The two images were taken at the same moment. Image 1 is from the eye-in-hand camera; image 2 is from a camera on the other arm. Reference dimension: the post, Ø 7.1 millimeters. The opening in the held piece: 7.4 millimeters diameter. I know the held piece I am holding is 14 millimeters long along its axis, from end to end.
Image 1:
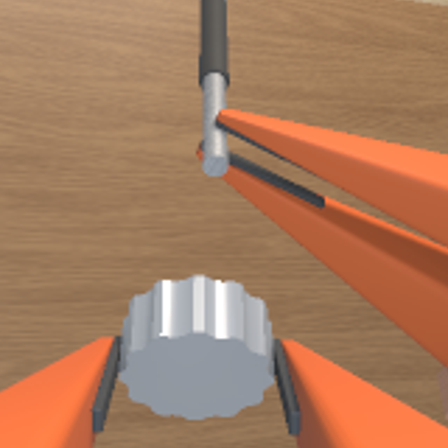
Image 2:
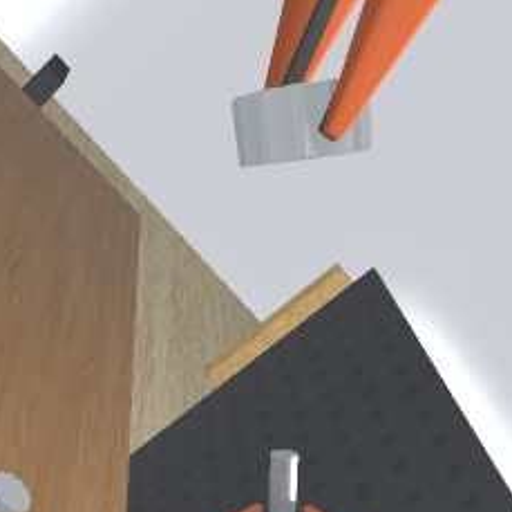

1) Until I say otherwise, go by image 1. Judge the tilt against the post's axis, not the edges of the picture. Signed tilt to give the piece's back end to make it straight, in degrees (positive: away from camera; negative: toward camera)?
-10°
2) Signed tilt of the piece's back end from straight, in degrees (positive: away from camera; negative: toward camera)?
+10°
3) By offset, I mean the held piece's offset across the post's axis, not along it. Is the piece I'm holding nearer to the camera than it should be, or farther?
It's nearer than it should be.
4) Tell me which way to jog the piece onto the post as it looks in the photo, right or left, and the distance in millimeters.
Right, 4.3 millimeters
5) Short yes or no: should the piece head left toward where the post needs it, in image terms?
No
